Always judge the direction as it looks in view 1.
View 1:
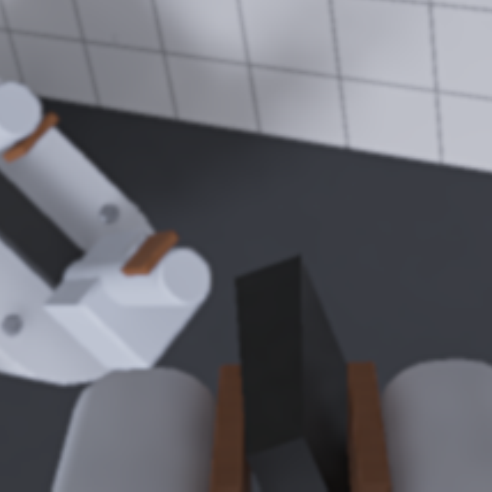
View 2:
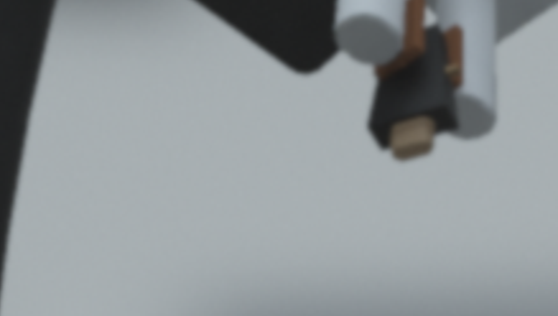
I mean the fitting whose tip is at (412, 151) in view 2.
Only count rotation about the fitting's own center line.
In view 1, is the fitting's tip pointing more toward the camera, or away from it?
away
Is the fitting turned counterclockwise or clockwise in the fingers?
counterclockwise
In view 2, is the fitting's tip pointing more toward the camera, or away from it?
toward
